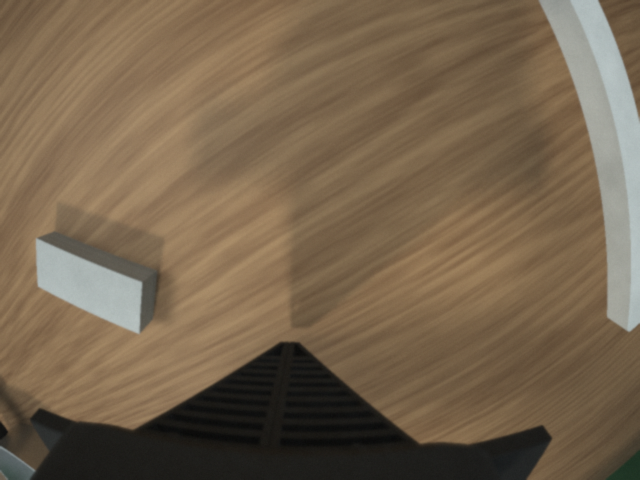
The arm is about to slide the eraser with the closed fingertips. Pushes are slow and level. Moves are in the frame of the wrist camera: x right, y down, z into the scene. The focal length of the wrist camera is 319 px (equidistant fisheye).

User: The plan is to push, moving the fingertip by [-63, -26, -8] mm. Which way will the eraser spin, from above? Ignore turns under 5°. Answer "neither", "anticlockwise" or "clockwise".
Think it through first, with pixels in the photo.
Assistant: The push goes from [290, 348] to [129, 279].
In the photo, it goes mostly left.
The center of mass is at [91, 279].
The push's line passes above the center of mass.
Pushing left, above the center of mass, turns it counterclockwise.
Answer: anticlockwise

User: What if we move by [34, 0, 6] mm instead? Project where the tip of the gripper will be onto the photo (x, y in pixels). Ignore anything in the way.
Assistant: [375, 343]

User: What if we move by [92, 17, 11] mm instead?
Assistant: [490, 364]

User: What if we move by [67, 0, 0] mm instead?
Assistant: [456, 342]

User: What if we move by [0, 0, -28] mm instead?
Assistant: [281, 378]

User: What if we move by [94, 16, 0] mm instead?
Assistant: [506, 368]
